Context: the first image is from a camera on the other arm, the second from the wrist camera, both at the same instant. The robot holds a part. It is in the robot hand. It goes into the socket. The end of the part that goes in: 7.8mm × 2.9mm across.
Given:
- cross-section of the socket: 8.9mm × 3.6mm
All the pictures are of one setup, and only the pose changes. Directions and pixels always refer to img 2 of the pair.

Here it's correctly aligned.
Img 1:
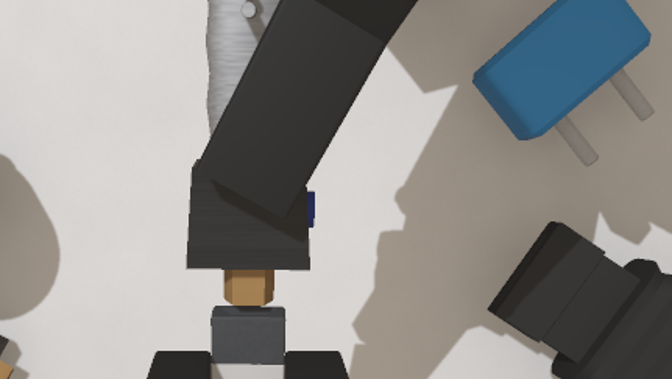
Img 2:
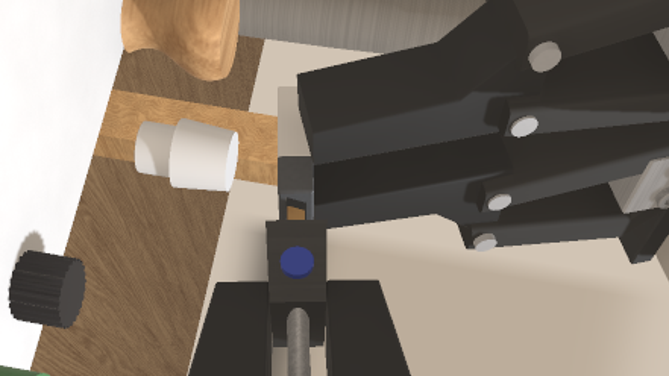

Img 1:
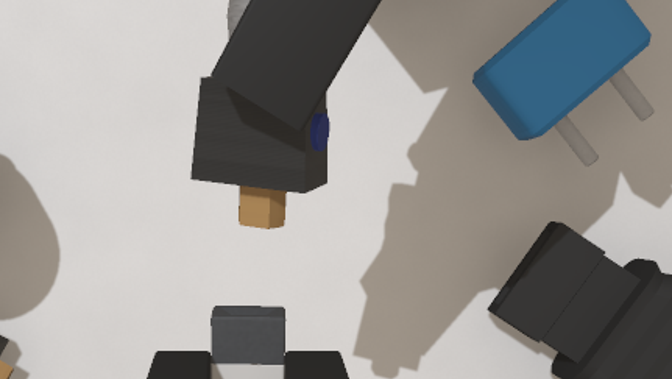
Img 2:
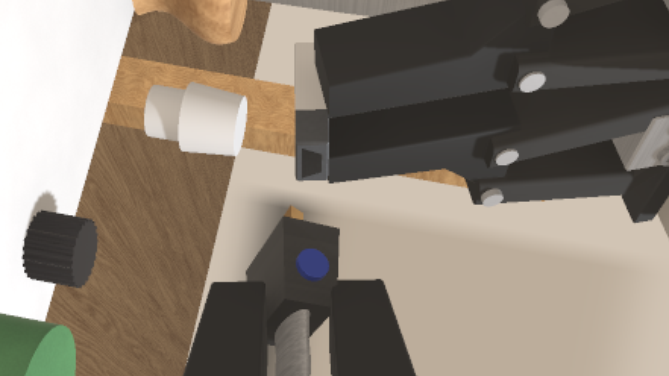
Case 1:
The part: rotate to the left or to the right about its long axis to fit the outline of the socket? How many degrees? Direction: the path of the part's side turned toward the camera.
left, 23°
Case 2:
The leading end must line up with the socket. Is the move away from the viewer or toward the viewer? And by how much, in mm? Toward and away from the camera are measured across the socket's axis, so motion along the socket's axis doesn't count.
away, 1 mm
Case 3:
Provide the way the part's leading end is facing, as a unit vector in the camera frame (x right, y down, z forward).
[-0.02, -0.88, 0.47]

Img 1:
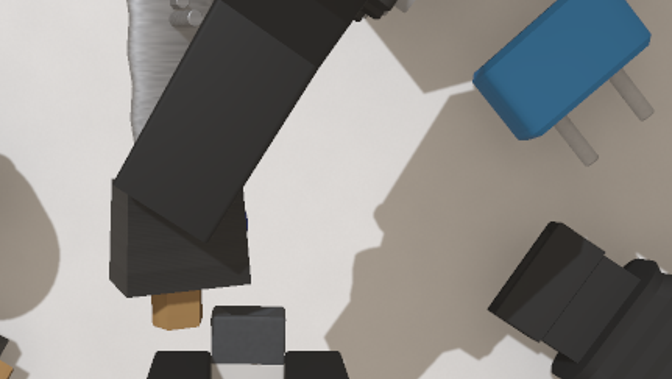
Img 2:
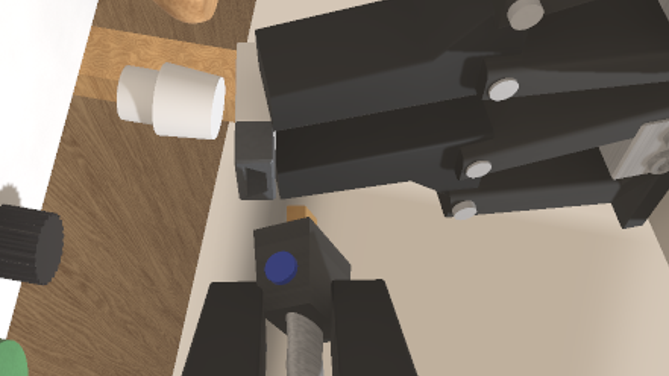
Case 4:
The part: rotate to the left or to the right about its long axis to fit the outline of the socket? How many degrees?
right, 24°
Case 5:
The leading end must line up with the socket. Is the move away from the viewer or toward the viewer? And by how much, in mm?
toward, 10 mm
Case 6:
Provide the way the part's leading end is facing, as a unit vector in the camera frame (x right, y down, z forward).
[-0.01, -0.91, 0.41]

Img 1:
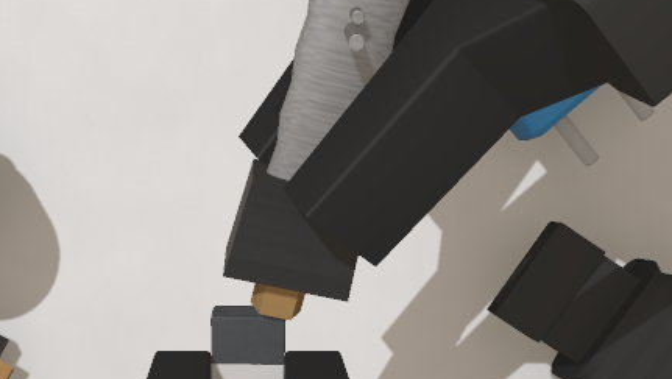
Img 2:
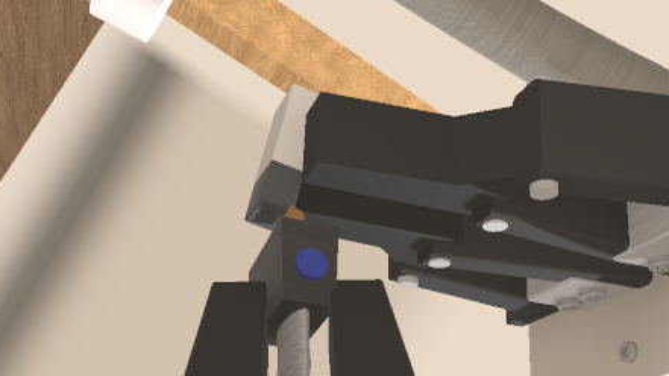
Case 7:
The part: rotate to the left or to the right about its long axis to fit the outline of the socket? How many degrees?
right, 1°
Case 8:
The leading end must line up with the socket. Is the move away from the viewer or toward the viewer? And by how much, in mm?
away, 3 mm
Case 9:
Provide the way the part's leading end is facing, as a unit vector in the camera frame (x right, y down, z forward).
[-0.02, -0.88, 0.47]

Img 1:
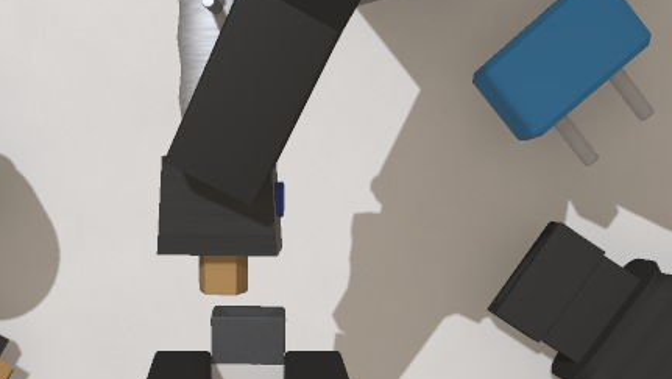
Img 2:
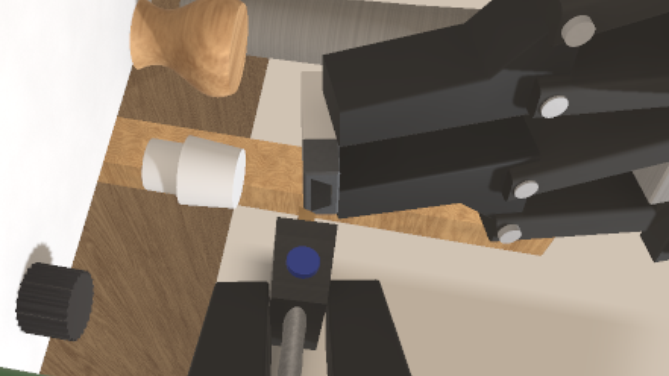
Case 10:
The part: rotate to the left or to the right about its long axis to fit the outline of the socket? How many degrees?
left, 5°
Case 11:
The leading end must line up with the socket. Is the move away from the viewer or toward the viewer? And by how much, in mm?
toward, 4 mm
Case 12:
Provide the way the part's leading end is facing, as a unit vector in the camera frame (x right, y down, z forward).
[0.08, -0.86, 0.50]

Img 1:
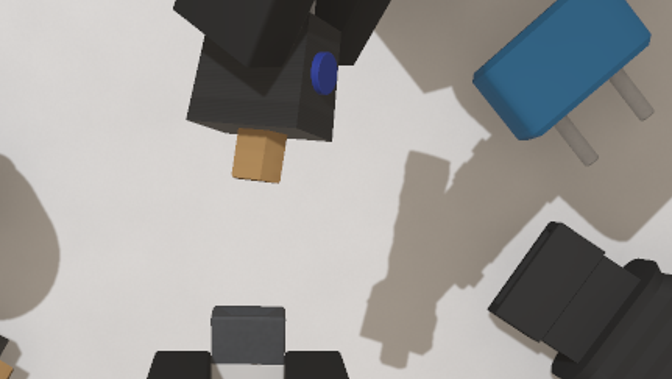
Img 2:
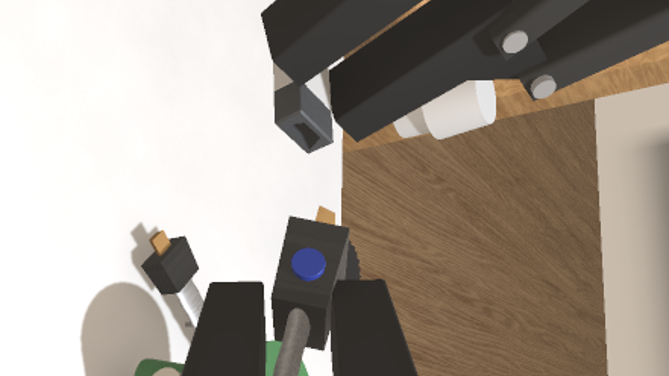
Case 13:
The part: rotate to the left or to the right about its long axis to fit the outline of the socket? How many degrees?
left, 34°
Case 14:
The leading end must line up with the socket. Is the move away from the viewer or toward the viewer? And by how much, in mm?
away, 2 mm
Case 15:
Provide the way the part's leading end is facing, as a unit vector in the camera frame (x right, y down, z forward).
[0.23, -0.87, 0.44]
